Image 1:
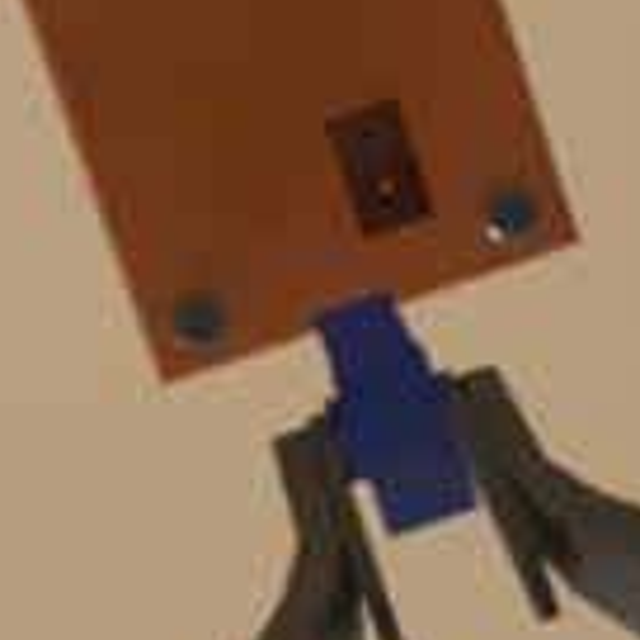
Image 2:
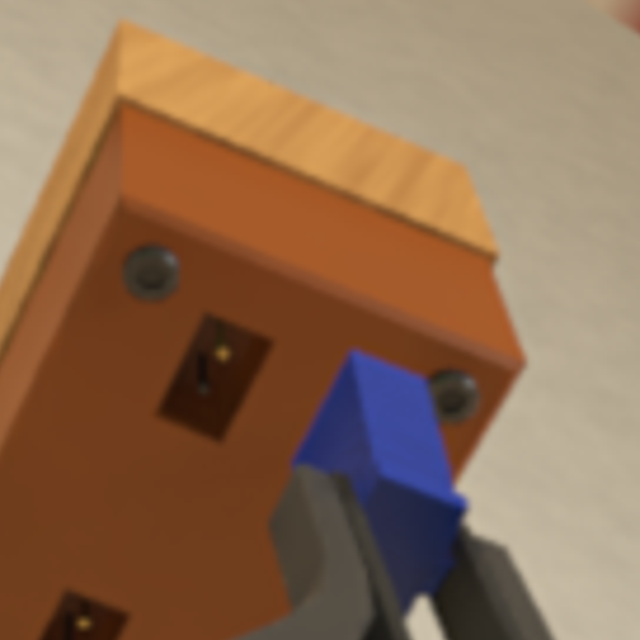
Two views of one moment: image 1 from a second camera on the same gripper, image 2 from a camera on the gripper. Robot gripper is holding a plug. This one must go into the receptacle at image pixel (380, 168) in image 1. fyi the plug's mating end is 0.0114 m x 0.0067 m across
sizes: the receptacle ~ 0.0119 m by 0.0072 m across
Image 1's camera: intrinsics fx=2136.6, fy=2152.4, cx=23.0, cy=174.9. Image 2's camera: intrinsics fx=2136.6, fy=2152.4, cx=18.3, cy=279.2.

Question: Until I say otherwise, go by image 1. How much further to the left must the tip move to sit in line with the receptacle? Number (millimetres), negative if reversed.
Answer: -3.0
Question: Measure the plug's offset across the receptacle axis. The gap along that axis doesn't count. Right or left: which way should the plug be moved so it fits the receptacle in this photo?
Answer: right
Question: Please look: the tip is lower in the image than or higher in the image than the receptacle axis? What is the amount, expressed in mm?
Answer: lower, 12.8 mm
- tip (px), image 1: (371, 364)
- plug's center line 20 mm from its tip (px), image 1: (402, 434)
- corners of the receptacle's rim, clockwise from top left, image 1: (323, 121), (397, 95), (438, 215), (364, 240)
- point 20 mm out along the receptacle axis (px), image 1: (409, 209)
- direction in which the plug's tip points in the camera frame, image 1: [0.04, -0.17, 0.98]
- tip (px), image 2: (357, 419)
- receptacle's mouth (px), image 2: (213, 378)
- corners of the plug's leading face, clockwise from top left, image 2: (350, 348), (424, 377), (363, 489), (291, 460)
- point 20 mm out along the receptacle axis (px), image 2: (221, 483)
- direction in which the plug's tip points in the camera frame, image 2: [0.05, -0.40, 0.91]
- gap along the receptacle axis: 21.7 mm
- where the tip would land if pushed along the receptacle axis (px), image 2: (335, 310)
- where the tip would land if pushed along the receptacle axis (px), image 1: (344, 303)
